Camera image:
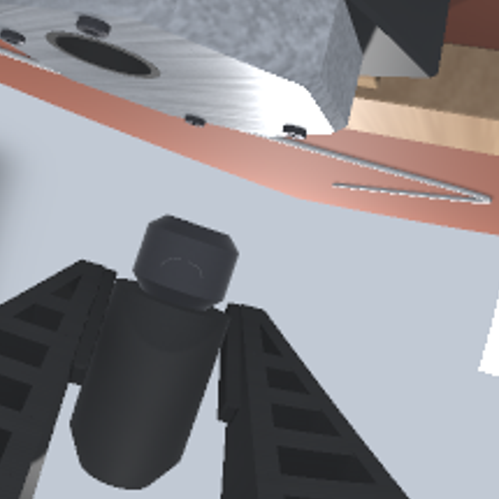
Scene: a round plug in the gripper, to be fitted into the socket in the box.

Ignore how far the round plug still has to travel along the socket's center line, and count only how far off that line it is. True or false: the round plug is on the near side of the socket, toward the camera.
False

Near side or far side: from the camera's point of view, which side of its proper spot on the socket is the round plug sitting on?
Far side

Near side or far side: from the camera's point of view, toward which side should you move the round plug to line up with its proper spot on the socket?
Near side

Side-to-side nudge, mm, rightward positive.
-24.4 mm

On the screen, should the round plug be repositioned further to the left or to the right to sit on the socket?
It should be repositioned further to the left.

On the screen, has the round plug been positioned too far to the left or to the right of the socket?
It has been positioned too far to the right.

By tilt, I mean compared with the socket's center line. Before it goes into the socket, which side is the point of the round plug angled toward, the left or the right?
It's angled toward the right.
